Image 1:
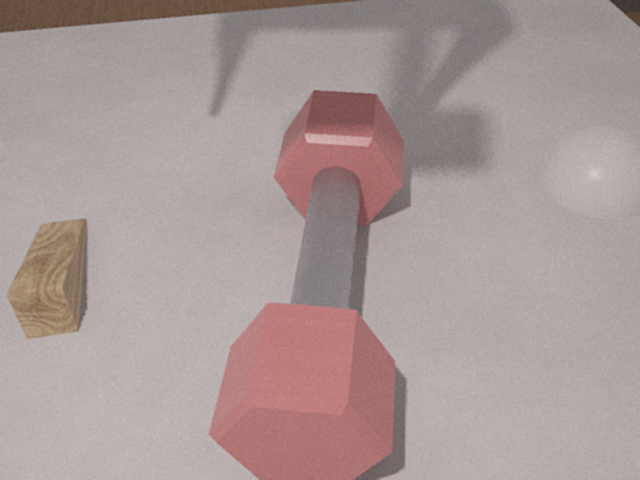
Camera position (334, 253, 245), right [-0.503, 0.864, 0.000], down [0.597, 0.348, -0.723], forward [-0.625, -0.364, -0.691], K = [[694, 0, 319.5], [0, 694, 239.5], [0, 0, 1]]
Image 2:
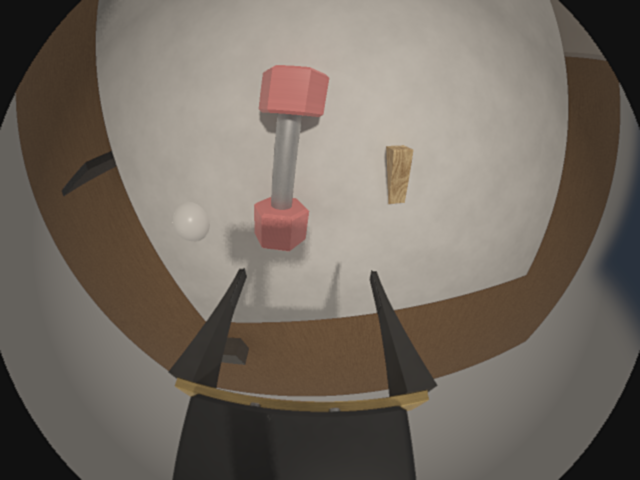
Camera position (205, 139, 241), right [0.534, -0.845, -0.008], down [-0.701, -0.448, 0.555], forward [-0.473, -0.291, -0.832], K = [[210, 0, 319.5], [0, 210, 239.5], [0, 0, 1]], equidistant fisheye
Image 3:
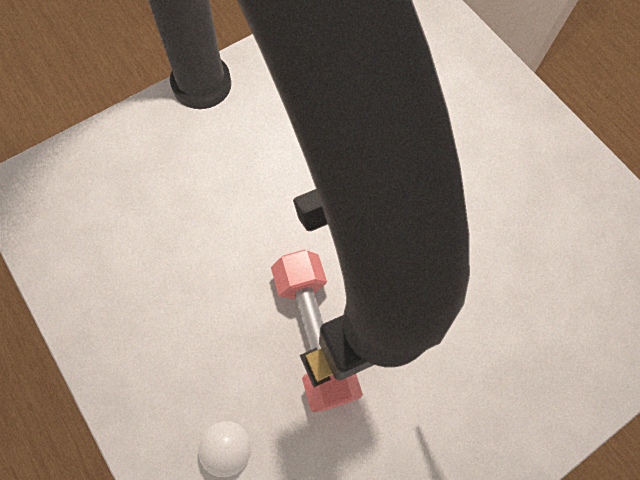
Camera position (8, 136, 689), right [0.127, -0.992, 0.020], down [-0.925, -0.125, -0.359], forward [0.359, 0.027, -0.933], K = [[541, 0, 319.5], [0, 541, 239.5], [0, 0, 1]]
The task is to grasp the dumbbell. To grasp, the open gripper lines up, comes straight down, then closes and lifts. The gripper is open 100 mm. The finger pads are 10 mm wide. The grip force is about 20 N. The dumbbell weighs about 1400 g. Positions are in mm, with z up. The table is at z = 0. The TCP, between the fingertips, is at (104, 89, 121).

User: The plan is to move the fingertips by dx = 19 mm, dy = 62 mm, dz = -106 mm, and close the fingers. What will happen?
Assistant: It swings in the fingers, since they grip too far from its center of mass.
